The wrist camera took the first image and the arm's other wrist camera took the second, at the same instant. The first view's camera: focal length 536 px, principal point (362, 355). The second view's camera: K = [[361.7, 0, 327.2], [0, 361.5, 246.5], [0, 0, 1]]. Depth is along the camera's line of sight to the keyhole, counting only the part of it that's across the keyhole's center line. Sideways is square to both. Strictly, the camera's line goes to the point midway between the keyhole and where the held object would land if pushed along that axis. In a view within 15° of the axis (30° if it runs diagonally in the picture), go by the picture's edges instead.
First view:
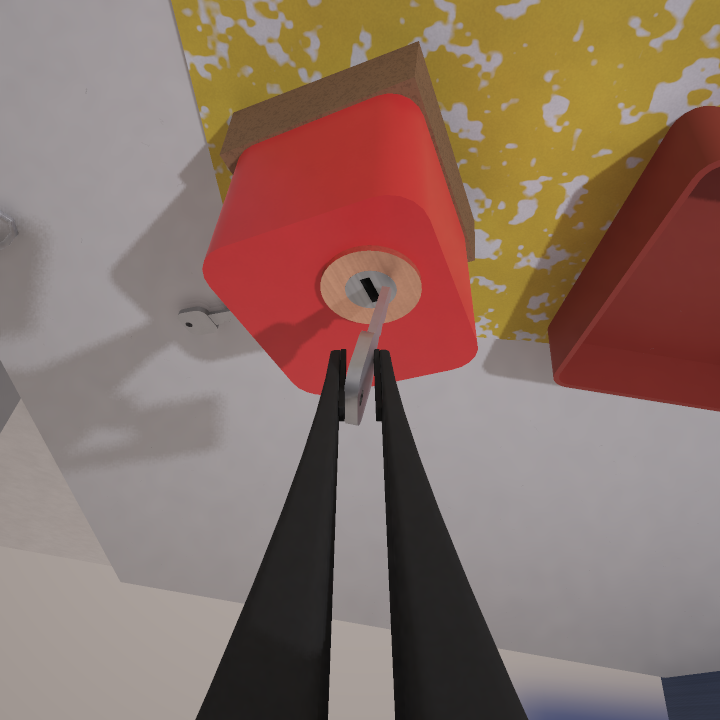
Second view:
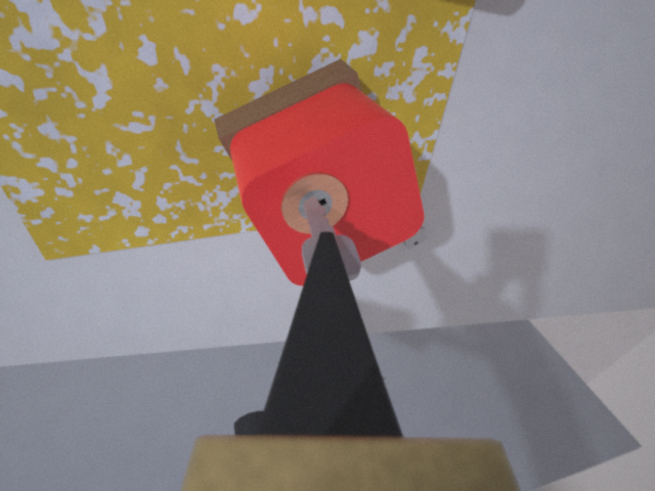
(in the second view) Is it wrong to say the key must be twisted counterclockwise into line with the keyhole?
No
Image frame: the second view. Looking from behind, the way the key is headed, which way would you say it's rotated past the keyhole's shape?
Clockwise.
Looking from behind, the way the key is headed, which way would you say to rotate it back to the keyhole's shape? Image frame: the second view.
Counterclockwise.
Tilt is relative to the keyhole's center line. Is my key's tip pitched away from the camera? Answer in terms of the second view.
No.
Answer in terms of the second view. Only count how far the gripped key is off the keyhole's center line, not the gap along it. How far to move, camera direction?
5 mm away from the camera.
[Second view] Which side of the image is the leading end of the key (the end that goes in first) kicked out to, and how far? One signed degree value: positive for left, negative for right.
-7°
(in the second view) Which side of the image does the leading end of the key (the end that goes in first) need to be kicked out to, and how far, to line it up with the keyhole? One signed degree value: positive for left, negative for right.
7°
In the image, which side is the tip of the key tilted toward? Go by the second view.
Right
